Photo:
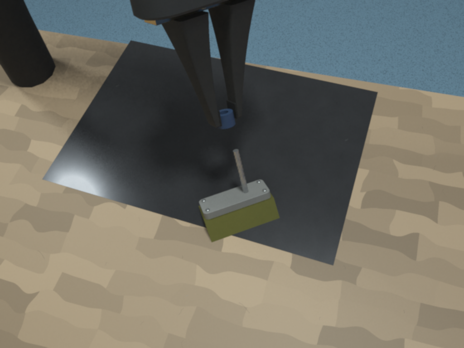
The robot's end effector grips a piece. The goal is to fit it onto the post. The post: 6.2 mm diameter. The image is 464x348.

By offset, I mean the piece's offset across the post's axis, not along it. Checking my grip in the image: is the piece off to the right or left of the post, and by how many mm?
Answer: Left, 3.0 mm
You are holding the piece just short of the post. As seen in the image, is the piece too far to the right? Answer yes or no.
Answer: No
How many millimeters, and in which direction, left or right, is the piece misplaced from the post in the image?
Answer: 3.0 mm, left
